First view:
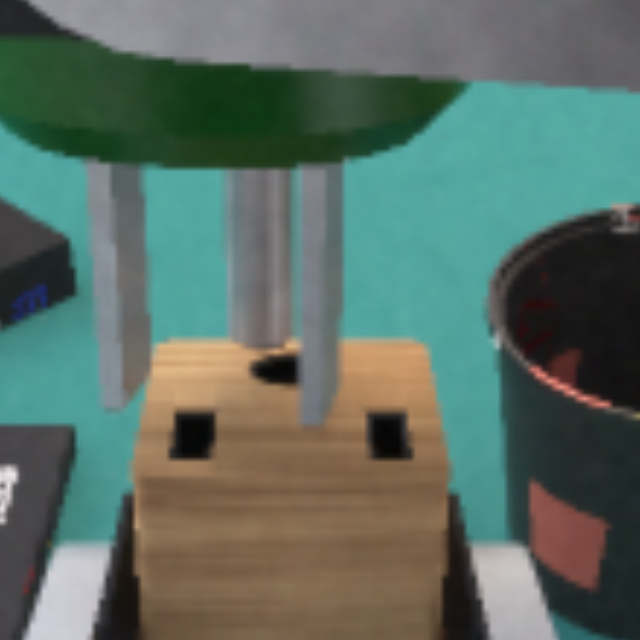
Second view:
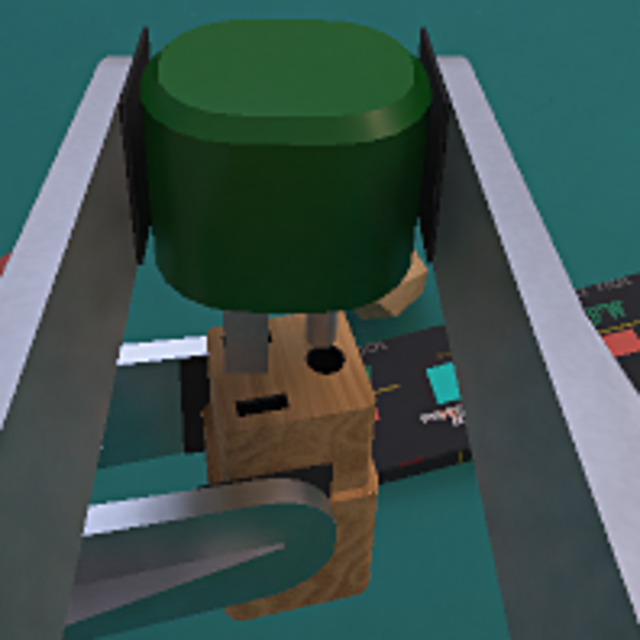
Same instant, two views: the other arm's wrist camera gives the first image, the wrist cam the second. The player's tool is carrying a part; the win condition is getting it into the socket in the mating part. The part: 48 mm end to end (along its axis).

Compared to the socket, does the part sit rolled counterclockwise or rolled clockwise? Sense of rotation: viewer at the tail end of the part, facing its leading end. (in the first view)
Clockwise

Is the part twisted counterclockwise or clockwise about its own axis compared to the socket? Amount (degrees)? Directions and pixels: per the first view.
Clockwise, 11.9°
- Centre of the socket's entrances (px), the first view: (290, 402)
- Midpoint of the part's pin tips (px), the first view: (241, 372)
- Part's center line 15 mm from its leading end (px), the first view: (237, 145)
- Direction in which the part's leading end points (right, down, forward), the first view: [0.00, 0.85, 0.53]
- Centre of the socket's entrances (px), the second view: (287, 365)
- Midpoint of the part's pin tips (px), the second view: (282, 338)
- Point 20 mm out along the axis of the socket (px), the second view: (288, 265)
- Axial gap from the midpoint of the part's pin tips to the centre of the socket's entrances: 2 mm
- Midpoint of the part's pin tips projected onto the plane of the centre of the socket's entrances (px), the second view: (282, 348)
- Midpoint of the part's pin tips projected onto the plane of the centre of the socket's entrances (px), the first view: (242, 403)
